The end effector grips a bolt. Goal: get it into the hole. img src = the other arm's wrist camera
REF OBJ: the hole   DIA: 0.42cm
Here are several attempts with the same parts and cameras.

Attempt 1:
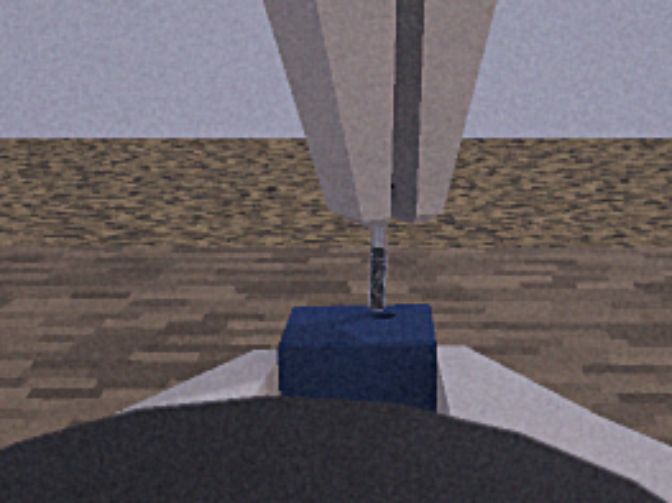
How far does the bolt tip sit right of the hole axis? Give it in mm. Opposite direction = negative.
-1.0
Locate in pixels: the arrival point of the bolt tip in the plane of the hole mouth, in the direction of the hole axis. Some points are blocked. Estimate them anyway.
(377, 312)
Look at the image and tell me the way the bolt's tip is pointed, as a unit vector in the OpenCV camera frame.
[-0.04, 0.95, 0.30]

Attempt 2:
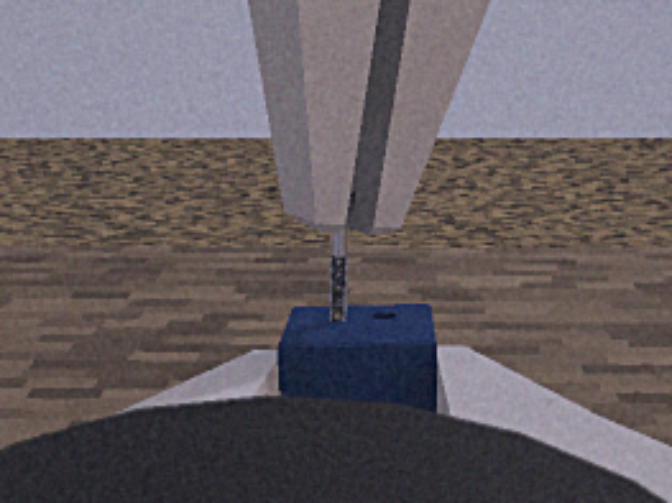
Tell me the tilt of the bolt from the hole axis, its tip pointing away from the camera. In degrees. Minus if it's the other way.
2.2
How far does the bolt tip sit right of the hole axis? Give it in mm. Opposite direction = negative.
-7.6
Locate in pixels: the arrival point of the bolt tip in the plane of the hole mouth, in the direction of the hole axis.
(337, 320)
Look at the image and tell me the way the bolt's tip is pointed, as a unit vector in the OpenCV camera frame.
[-0.03, 0.96, 0.28]
